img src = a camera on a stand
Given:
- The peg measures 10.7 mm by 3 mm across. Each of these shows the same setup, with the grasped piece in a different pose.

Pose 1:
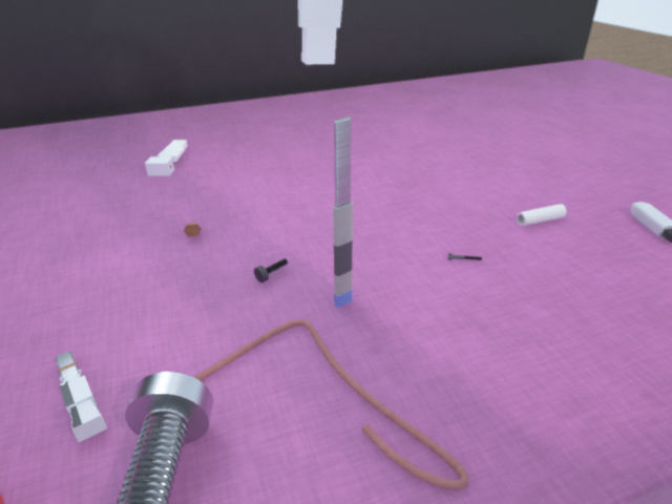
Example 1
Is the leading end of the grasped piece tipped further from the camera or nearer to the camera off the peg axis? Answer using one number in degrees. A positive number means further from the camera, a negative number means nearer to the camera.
0
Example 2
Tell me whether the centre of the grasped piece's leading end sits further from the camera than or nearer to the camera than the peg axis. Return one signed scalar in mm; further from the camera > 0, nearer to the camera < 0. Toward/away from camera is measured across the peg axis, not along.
1.3
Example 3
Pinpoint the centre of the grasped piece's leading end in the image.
x=318, y=62
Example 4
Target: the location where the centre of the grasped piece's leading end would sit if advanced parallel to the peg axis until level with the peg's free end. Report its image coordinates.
x=319, y=118

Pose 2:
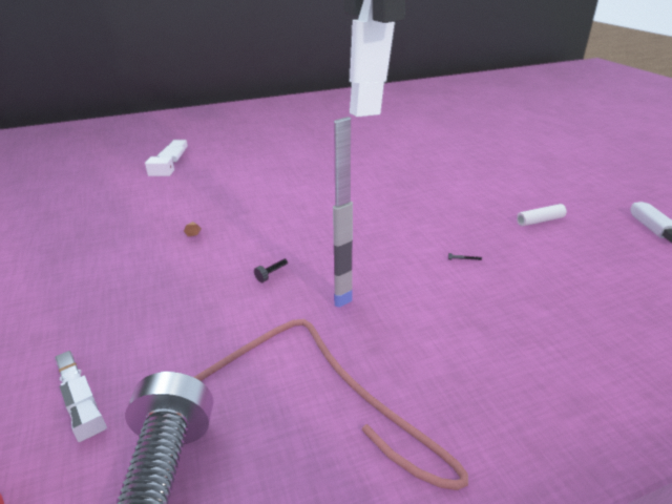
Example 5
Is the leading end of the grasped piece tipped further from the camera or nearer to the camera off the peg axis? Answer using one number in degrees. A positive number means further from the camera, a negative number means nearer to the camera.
-4
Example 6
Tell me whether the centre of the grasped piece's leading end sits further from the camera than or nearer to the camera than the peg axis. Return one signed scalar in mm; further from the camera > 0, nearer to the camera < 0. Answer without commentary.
-2.5
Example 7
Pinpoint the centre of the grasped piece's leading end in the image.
x=364, y=113
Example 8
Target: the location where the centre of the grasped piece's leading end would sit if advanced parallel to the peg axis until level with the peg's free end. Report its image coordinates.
x=364, y=120

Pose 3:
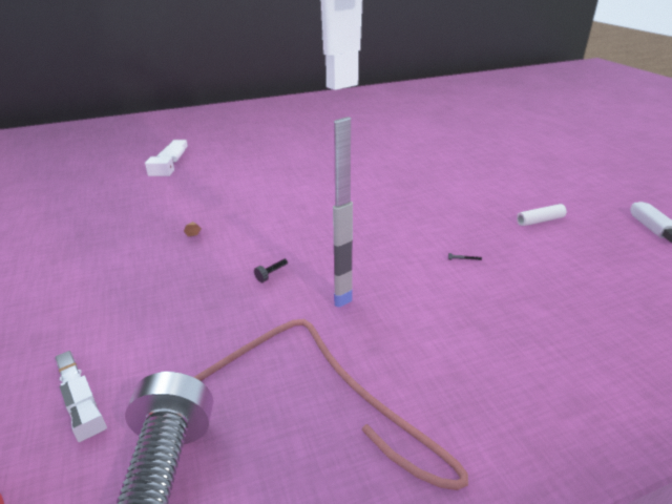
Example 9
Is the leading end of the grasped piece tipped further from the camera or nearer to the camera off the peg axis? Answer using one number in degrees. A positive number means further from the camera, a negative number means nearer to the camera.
0
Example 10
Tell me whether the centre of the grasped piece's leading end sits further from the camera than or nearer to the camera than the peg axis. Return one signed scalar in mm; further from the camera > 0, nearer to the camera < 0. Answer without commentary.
0.0
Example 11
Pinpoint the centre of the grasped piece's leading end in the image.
x=342, y=86
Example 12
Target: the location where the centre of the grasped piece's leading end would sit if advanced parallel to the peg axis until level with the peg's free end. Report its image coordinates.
x=342, y=118

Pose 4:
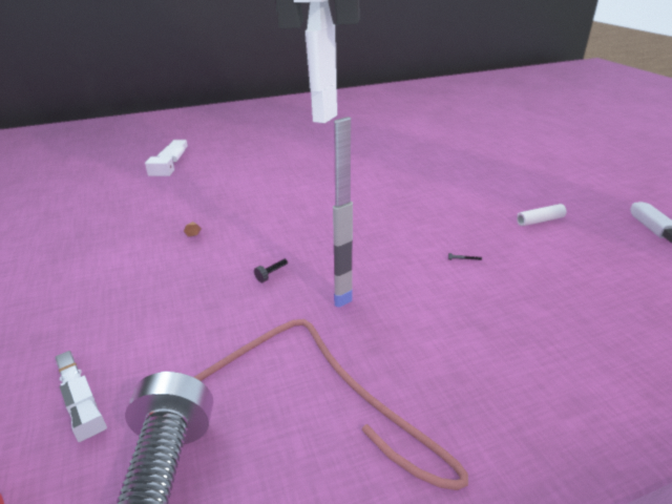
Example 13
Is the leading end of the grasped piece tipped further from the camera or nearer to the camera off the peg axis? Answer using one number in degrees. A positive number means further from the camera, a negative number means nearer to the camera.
-2
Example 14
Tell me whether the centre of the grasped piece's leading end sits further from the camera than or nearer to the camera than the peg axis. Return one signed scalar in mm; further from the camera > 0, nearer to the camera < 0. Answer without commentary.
-0.4
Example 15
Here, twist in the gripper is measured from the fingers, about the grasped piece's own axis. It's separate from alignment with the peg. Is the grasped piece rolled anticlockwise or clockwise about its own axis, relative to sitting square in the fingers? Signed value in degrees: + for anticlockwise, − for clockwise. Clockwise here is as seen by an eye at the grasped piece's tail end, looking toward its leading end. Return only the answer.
-20
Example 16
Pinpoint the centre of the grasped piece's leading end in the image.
x=325, y=118
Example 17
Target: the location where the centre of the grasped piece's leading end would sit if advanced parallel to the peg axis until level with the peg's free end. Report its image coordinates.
x=325, y=119

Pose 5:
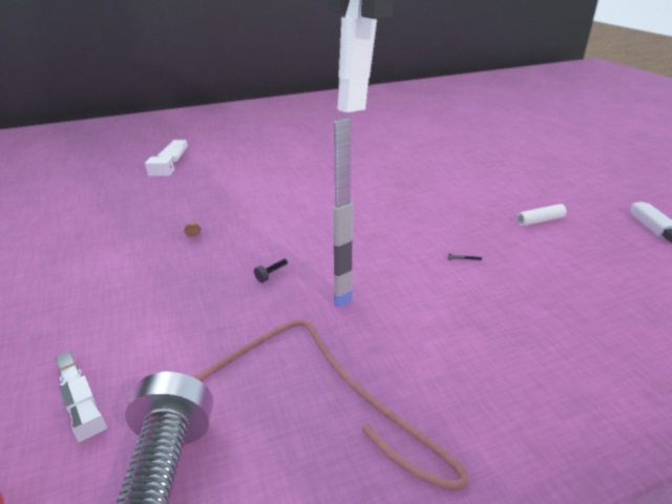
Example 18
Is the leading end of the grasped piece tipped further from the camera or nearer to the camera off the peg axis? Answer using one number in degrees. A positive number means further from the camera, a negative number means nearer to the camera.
-6
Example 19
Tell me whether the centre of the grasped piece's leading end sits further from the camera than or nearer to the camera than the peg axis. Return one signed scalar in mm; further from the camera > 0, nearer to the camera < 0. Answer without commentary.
3.9
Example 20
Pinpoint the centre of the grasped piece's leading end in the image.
x=351, y=109
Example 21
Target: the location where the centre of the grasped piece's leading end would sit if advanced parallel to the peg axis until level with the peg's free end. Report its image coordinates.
x=351, y=116

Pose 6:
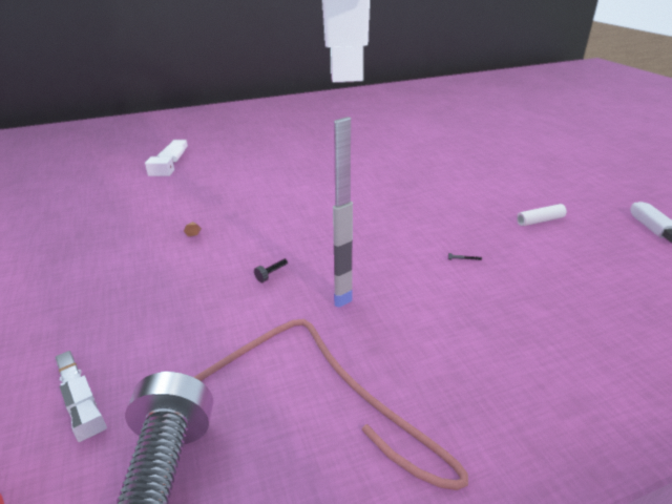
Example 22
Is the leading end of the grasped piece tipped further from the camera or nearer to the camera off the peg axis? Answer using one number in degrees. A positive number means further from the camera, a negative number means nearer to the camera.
4
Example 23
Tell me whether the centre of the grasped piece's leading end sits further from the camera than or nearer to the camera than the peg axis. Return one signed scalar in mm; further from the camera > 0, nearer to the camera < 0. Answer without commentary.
-2.2
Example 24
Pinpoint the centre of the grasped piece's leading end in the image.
x=346, y=79
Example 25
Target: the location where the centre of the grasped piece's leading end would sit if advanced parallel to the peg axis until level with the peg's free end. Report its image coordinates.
x=346, y=120

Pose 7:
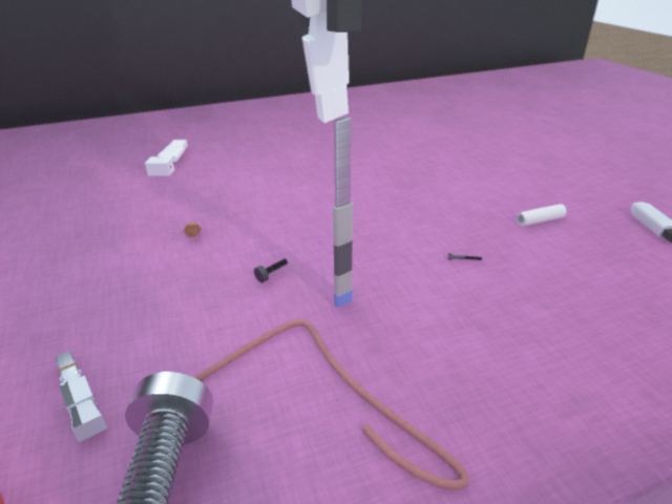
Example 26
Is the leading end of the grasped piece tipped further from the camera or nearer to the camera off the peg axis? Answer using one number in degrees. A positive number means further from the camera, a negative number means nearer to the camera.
15
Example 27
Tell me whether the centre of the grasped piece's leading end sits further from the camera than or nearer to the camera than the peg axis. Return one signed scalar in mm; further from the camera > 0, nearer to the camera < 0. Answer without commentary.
-0.3
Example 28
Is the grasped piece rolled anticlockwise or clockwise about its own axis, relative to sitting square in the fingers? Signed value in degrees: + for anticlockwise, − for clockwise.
-2
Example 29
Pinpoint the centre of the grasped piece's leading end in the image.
x=333, y=115
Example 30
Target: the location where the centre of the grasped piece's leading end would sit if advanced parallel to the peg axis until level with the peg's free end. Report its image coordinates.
x=333, y=119

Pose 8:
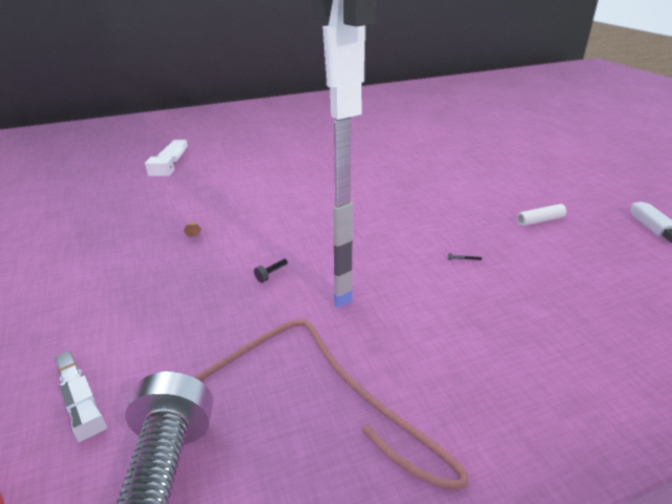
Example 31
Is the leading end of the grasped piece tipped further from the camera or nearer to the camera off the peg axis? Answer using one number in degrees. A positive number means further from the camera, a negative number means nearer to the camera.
-2
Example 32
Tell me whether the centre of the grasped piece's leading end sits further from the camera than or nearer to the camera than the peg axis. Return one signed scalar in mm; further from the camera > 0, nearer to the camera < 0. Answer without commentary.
1.6
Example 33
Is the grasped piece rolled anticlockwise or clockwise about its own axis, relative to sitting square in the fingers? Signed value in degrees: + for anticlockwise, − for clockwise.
-7
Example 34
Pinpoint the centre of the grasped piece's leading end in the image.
x=346, y=115
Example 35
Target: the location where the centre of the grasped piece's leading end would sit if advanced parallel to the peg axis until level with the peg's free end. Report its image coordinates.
x=346, y=117
